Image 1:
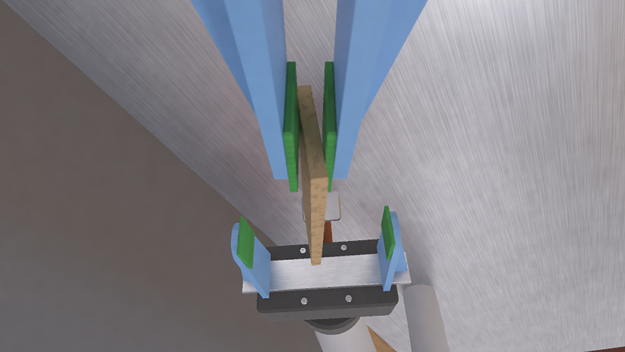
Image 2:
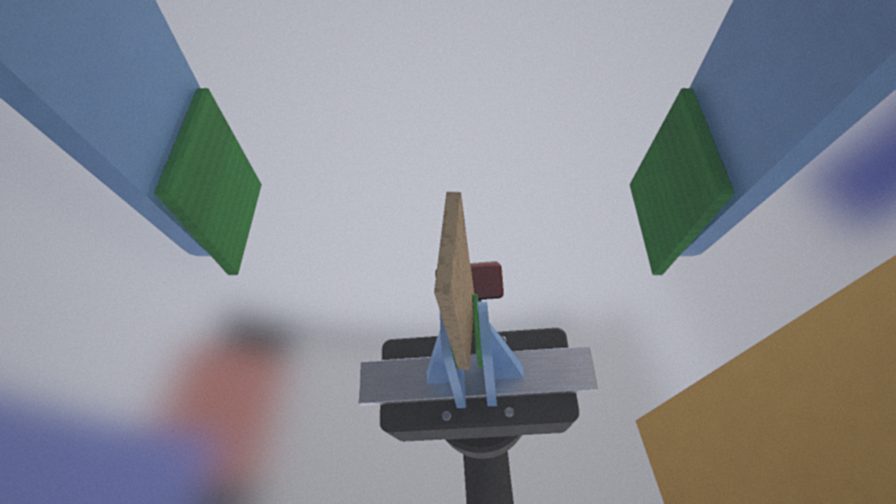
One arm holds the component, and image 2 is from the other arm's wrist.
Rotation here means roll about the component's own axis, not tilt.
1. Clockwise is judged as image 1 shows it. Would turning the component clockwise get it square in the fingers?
yes

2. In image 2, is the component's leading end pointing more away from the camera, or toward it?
toward

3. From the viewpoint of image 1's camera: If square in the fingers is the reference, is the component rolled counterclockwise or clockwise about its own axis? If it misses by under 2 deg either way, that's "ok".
counterclockwise

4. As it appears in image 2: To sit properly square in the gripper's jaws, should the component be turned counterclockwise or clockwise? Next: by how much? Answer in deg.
counterclockwise, 8 deg

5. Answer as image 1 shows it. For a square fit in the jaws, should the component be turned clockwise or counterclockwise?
clockwise
